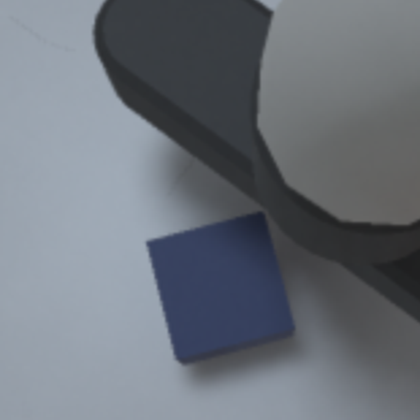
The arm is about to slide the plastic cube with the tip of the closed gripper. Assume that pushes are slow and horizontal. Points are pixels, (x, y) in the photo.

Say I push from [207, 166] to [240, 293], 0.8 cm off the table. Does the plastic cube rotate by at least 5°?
Yes
